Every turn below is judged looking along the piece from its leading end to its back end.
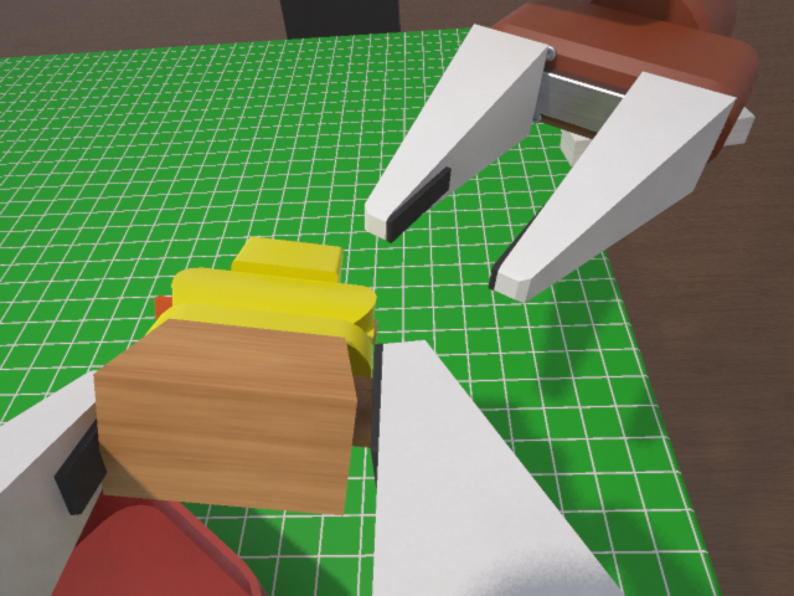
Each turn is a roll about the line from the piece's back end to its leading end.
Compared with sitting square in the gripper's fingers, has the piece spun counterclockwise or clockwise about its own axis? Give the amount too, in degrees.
counterclockwise, 13°
